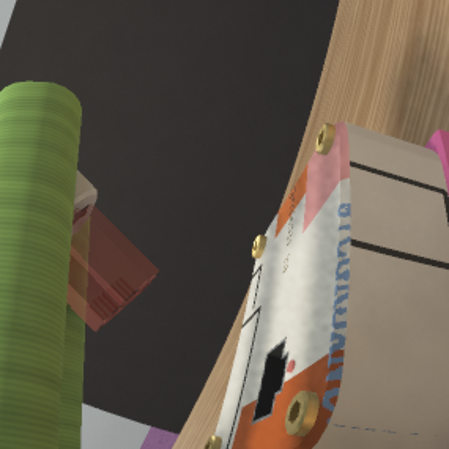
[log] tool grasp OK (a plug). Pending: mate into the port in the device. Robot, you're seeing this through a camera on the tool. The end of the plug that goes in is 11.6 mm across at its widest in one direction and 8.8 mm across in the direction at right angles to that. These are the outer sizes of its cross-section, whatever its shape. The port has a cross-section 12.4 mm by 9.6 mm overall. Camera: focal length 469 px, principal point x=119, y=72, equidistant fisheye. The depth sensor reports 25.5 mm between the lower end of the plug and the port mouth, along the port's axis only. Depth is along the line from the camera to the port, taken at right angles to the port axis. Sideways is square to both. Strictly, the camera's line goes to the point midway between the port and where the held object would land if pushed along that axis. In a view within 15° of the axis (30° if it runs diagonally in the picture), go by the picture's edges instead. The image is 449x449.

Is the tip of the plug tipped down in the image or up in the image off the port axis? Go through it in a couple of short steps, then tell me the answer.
Tip at x=127, y=302
10 mm back along its center line: x=81, y=255
If it were straight, that would be at x=64, y=278
The difference has a component of 28.4 px up in the image
At about 6.52 px/mm, that's 28.4 / 6.52 = 4.4 mm
Its tail end leans asin(4.4 / 10) = 26° that way, so its tip points down in the image
Answer: Down

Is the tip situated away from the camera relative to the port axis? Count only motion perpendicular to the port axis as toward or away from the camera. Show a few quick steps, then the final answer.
Tip at x=127, y=302, port at x=269, y=381
Gap along the axis ≈ 25.5 mm
Pushed straight in, it lands at x=290, y=349
Its miss has a component of 9.8 px toward the camera
Scale that way ≈ 2.02 px/mm
Offset = 9.8 / 2.02 = 4.9 mm
Answer: No
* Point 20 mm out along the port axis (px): x=148, y=348
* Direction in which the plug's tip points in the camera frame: [0.69, 0.61, -0.39]
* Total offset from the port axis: 7.5 mm
